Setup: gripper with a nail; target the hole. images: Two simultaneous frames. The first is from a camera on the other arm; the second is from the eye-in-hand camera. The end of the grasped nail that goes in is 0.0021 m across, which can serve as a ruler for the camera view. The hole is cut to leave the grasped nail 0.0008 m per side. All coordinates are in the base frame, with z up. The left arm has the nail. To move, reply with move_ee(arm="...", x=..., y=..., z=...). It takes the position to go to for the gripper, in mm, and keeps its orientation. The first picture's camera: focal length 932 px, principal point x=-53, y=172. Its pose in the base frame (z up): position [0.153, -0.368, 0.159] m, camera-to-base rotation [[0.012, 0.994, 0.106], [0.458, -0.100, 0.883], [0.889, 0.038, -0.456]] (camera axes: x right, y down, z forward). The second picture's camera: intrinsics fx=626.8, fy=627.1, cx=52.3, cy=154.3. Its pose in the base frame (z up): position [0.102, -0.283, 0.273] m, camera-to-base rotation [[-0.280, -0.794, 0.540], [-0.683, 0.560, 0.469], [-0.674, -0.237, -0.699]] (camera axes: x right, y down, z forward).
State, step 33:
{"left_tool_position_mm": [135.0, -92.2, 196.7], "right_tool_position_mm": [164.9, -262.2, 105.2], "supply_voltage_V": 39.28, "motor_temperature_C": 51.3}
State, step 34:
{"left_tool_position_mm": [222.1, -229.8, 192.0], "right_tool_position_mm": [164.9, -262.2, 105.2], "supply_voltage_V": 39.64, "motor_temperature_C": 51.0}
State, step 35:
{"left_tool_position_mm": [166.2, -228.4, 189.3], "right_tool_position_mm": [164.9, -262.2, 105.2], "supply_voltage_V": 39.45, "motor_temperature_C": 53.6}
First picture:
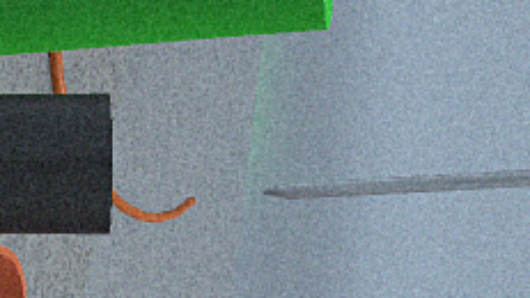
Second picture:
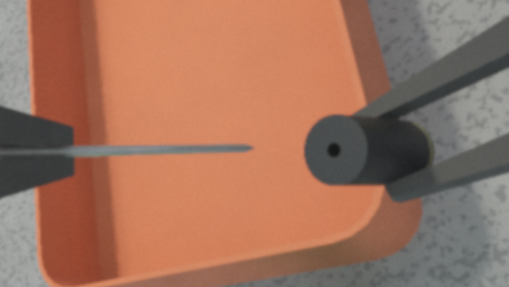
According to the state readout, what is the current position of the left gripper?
[166.2, -228.4, 189.3]
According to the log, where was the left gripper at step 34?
[222.1, -229.8, 192.0]
